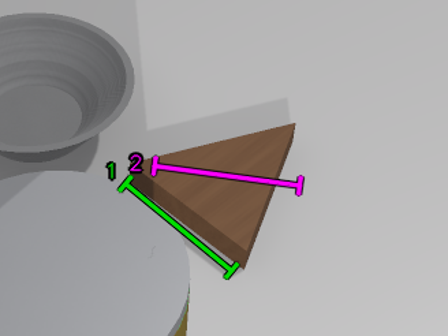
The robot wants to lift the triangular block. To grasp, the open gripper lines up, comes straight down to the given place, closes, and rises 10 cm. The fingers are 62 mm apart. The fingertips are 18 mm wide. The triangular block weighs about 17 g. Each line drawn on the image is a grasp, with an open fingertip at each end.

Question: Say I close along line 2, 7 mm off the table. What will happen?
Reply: A finger hits the triangular block on the way in.
